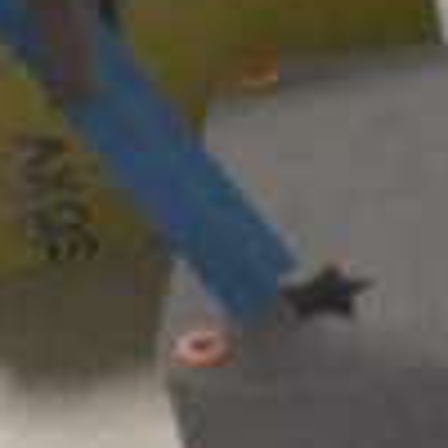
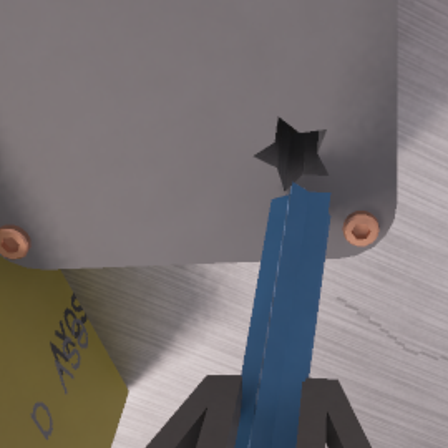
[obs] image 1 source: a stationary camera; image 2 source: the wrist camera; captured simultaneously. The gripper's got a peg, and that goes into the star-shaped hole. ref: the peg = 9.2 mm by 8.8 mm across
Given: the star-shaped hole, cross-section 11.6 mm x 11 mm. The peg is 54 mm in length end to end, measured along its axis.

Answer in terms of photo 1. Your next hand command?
Tilt the peg's back end 24 deg right and 14 deg to the near side, pivoting on its tip. Twist it 4 deg counterclockwise, as seen from its back end. Move the peg 6 mm right. Then guide it straight in.
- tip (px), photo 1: (262, 289)
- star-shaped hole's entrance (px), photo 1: (324, 294)
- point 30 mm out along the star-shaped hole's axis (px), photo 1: (273, 61)
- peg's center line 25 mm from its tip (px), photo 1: (118, 113)
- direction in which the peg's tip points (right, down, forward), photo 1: [0.53, 0.75, 0.40]
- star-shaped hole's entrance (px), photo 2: (294, 154)
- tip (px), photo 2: (304, 200)
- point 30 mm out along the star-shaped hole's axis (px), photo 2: (283, 260)
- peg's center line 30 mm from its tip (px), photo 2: (276, 388)
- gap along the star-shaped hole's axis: 2 mm
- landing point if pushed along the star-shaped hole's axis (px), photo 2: (304, 194)
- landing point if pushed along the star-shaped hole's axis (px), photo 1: (265, 306)
